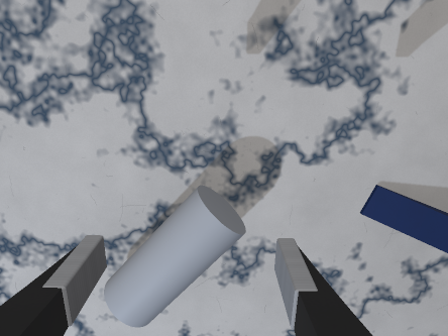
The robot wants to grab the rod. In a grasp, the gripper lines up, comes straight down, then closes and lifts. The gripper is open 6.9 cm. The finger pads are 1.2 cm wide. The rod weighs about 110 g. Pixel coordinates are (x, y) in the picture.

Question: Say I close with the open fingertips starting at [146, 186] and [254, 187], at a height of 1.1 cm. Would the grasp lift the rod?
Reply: No
